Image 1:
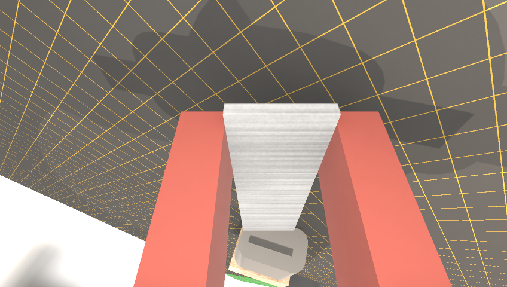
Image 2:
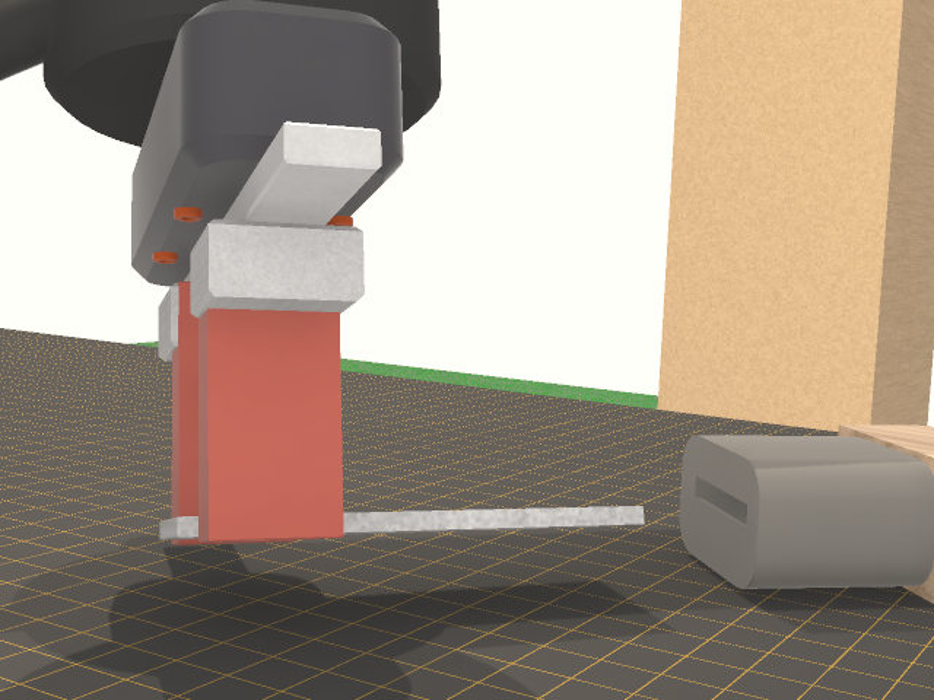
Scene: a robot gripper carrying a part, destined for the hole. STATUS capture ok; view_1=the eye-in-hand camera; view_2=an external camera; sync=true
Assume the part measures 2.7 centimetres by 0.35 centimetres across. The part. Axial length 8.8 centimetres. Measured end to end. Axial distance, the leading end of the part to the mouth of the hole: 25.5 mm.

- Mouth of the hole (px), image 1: (270, 245)
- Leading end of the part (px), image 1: (268, 227)
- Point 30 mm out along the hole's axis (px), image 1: (281, 232)
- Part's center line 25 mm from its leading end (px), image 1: (270, 209)
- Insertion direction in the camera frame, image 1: [-0.14, 0.57, 0.81]
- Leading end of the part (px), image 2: (613, 517)
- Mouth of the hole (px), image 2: (719, 500)
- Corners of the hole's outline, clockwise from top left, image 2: (696, 475), (747, 504), (746, 527), (694, 496)
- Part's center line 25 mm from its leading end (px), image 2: (498, 520)
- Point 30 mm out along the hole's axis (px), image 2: (583, 500)
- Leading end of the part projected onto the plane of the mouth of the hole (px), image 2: (731, 516)
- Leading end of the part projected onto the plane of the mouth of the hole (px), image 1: (261, 238)

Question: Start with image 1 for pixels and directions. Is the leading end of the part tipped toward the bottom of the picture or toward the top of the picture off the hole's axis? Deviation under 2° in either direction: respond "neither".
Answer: neither

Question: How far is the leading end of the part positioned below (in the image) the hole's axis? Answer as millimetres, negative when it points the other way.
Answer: -3.7

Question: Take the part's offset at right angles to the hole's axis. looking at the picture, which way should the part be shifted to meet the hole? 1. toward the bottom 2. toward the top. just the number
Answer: 1

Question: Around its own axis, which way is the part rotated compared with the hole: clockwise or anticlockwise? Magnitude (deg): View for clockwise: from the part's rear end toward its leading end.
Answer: 15.4° anticlockwise

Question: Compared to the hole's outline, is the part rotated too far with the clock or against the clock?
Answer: against

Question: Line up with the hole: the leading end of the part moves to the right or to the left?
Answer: Right

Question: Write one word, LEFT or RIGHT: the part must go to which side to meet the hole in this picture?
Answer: RIGHT
